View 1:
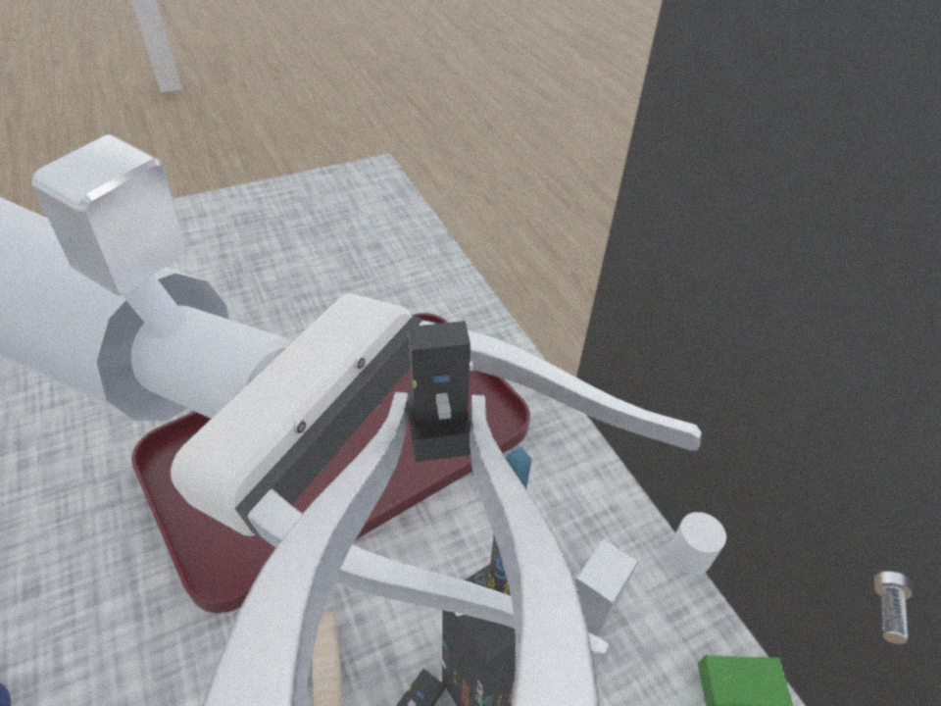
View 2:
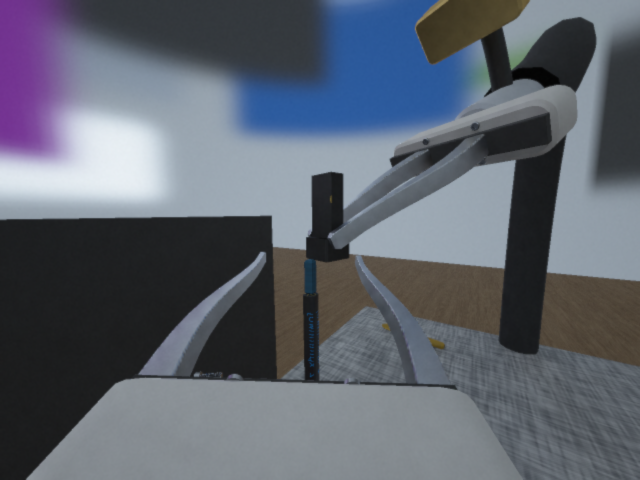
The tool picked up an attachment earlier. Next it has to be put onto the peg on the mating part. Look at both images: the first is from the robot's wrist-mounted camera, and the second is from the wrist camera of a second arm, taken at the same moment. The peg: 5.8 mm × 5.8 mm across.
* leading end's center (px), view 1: x=439, y=436
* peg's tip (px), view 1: x=519, y=455
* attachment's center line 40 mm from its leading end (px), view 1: x=439, y=339
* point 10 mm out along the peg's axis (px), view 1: x=522, y=434
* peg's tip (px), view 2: x=310, y=259
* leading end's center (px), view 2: x=327, y=258
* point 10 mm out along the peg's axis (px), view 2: x=309, y=243
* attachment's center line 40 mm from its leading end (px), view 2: x=327, y=177
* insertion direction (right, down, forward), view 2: [0.01, 0.99, 0.11]
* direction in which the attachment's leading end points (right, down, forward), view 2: [0.01, 0.99, 0.11]
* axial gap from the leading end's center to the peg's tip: 4.9 mm
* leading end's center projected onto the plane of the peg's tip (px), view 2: x=327, y=267
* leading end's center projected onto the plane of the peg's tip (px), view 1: x=439, y=446

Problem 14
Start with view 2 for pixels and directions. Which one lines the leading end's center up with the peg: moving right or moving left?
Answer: left

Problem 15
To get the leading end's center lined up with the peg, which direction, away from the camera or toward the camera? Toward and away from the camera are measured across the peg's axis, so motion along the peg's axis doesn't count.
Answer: away

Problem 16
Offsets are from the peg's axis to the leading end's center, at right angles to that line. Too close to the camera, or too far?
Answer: Too close.

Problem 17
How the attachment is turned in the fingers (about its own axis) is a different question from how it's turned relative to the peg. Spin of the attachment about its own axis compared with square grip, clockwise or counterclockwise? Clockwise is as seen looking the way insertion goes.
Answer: counterclockwise

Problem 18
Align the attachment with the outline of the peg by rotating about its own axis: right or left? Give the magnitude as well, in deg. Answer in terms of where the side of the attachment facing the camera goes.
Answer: right, 24°
